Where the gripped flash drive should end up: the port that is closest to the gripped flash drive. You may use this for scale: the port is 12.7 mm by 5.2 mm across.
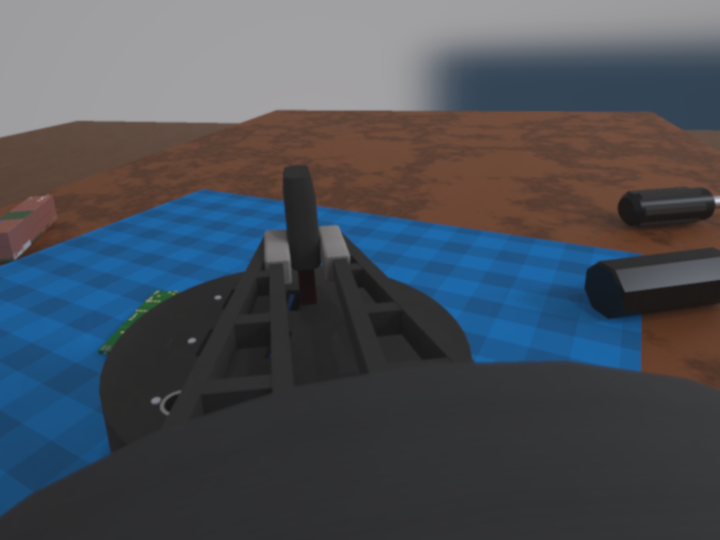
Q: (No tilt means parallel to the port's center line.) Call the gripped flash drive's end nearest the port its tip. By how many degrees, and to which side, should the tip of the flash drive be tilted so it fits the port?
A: 2° to the left

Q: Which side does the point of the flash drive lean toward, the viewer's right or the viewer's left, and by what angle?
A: The viewer's right, 2°

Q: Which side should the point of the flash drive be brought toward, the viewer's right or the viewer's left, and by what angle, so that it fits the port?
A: The viewer's left, 2°

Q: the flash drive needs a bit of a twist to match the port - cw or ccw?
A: cw

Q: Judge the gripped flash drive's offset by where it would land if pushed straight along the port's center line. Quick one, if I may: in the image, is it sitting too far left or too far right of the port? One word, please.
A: right

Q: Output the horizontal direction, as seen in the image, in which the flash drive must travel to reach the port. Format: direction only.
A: left

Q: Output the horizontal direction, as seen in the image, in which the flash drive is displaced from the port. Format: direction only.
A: right

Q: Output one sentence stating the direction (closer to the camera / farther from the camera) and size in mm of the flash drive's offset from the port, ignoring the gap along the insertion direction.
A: The flash drive is 2.5 mm closer to the camera.

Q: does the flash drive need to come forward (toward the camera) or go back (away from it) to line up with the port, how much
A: back, 2.5 mm

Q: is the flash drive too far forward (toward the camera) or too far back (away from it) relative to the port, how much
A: too far forward, 2.5 mm
